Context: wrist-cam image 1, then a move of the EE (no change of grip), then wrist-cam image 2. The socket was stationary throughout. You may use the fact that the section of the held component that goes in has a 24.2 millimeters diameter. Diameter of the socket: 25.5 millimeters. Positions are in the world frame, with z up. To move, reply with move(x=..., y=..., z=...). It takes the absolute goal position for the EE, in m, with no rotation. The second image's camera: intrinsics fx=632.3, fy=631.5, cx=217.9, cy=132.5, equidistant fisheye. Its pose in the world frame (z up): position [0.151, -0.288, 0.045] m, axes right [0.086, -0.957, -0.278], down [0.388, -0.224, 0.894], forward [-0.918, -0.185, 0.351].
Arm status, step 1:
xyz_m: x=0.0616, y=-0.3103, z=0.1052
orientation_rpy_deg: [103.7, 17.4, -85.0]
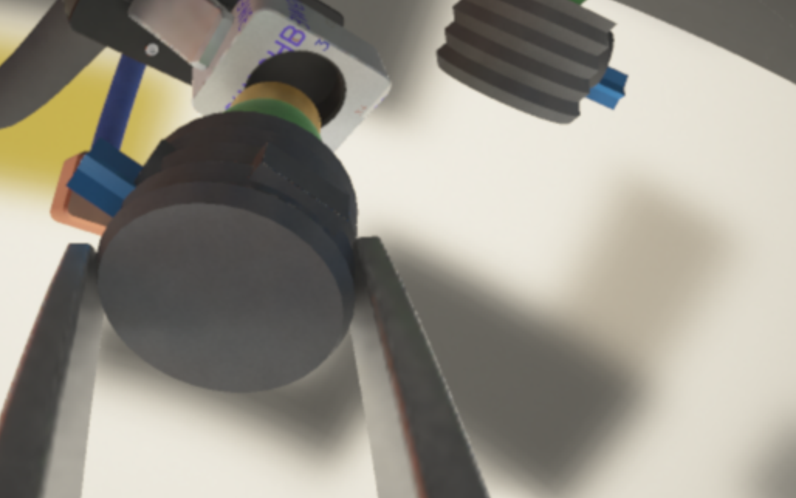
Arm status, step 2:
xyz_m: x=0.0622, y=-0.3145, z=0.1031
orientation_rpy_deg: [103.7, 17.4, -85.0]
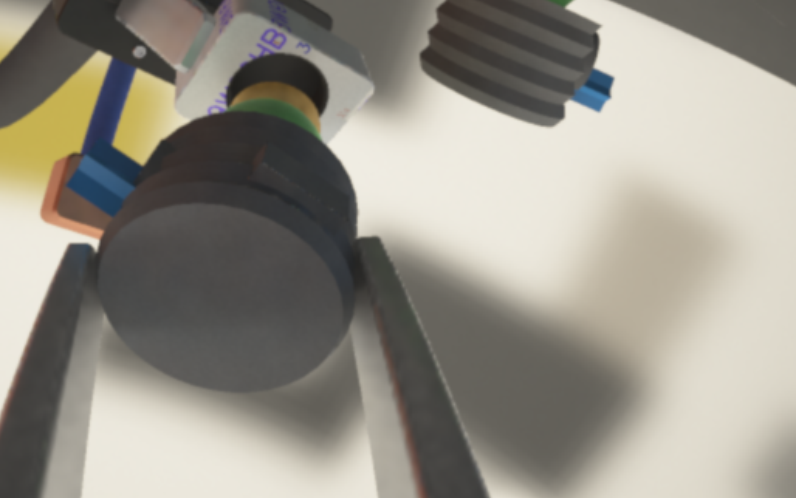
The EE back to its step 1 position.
move(x=0.0616, y=-0.3103, z=0.1052)
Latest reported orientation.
[103.7, 17.4, -85.0]
